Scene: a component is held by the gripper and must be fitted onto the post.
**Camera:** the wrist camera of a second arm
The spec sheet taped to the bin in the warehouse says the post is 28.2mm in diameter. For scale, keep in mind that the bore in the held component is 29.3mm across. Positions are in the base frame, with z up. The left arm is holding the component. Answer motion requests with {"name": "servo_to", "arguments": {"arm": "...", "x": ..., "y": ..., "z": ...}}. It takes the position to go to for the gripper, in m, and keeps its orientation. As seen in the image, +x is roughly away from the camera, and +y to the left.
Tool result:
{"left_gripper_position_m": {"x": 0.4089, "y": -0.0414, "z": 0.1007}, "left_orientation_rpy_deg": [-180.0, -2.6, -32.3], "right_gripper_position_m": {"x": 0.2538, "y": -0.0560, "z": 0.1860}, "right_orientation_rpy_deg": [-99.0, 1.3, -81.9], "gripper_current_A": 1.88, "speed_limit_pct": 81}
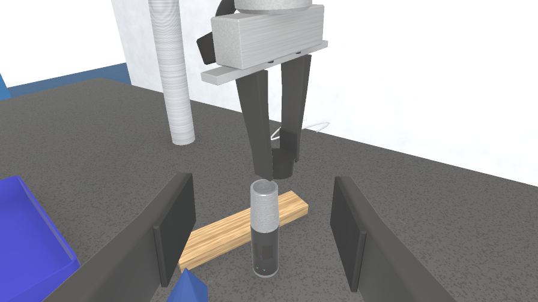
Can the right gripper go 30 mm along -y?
{"name": "servo_to", "arguments": {"arm": "right", "x": 0.2538, "y": -0.0860, "z": 0.1860}}
